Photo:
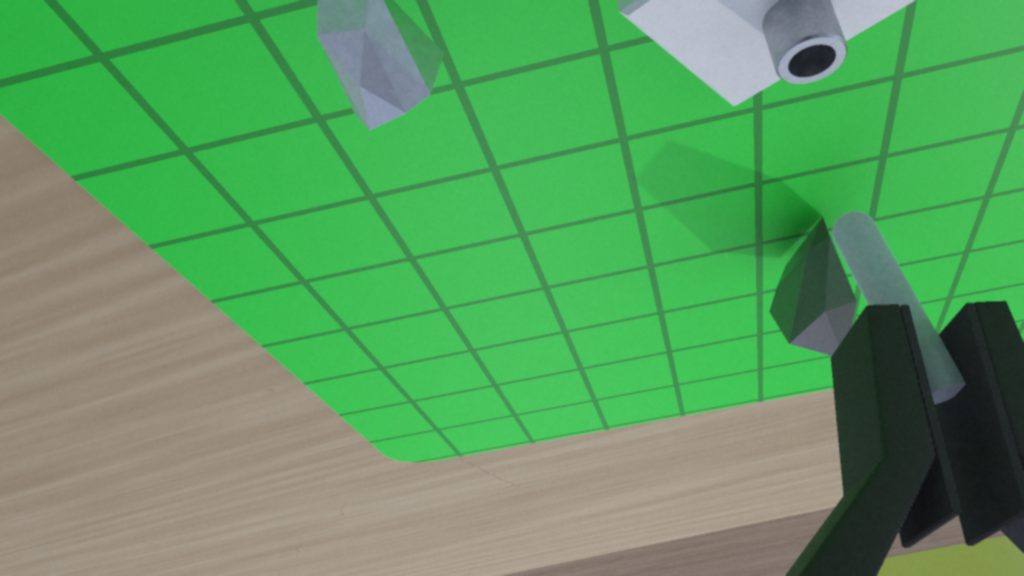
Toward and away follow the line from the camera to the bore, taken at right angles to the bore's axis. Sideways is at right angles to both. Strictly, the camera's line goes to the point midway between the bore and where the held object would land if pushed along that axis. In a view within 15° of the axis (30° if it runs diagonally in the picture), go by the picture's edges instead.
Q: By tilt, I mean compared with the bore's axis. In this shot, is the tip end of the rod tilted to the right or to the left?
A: It's tilted to the left.
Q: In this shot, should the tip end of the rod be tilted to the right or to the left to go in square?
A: It should be tilted to the right.
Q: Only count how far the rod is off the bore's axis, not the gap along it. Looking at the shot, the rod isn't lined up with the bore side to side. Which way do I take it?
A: Right
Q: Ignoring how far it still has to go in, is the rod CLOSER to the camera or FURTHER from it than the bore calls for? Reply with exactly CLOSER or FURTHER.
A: FURTHER
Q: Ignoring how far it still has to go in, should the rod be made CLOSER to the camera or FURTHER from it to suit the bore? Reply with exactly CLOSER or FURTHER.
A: CLOSER
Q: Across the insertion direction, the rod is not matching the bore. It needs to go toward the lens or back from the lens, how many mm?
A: Toward the lens, 4.5 mm.
